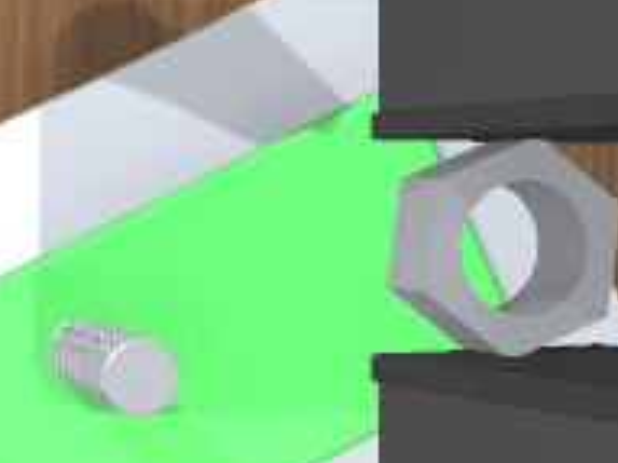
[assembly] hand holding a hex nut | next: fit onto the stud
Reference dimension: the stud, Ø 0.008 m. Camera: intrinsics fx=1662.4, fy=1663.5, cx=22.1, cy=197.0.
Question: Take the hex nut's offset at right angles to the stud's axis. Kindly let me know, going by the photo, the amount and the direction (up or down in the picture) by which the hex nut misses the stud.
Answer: Up, 16.5 mm
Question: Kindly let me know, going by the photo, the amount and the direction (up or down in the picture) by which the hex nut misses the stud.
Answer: Up, 16.5 mm
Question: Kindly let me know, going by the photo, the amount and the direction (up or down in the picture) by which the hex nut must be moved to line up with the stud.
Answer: Down, 16.5 mm
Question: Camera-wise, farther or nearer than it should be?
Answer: Farther
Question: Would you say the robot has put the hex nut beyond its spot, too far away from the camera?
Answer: Yes
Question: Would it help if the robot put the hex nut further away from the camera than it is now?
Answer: No
